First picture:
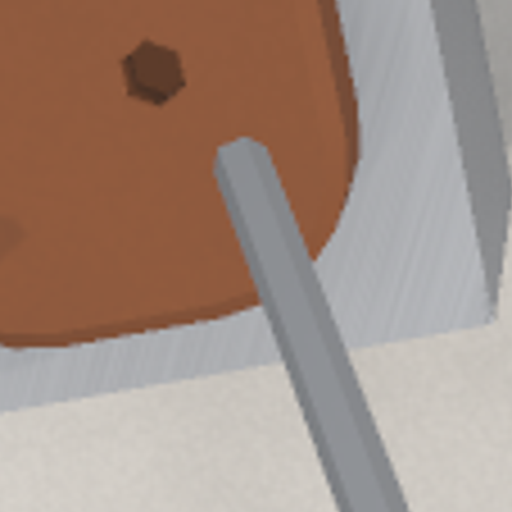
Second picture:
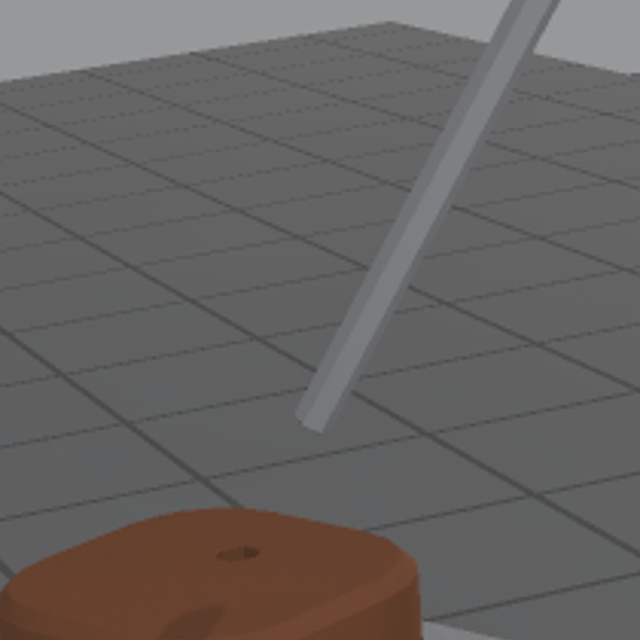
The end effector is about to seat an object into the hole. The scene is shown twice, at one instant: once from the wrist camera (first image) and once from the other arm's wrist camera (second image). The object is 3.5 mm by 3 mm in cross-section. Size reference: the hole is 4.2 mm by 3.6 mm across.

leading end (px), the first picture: (239, 158)
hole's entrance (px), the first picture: (151, 74)
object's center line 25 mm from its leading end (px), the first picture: (344, 435)
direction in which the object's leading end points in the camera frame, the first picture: [-0.32, -0.61, 0.73]
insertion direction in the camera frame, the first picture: [0.00, -0.24, 0.97]
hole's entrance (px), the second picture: (237, 552)
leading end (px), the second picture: (311, 423)
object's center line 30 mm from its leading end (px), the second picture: (475, 114)
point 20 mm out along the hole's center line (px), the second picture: (215, 327)
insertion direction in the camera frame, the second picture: [0.10, 0.93, 0.36]
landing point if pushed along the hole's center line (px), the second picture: (321, 540)
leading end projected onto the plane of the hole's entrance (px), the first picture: (260, 123)
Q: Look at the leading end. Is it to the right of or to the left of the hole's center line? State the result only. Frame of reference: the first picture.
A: right
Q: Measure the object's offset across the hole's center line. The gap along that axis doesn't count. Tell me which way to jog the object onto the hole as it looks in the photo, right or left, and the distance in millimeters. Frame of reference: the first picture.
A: Left, 6.8 millimeters
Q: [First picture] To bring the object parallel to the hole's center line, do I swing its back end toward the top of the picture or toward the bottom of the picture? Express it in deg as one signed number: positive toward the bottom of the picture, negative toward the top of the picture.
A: -25
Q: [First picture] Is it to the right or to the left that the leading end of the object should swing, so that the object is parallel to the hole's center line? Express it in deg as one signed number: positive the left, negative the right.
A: -19
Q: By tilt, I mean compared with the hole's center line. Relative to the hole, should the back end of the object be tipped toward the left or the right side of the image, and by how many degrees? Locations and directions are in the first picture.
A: Toward the left side, 19 degrees
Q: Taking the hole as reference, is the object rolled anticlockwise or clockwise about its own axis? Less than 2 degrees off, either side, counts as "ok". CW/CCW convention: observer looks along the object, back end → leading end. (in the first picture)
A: clockwise
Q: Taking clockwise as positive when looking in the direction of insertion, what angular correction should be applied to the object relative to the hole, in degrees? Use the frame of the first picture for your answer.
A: -19°
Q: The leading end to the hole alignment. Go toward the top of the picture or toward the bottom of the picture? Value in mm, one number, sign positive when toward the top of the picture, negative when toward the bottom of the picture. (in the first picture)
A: 3.1
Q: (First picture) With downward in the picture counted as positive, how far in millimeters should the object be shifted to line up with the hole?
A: -3.1 mm
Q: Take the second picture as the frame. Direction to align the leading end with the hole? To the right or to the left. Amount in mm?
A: left, 7.4 mm
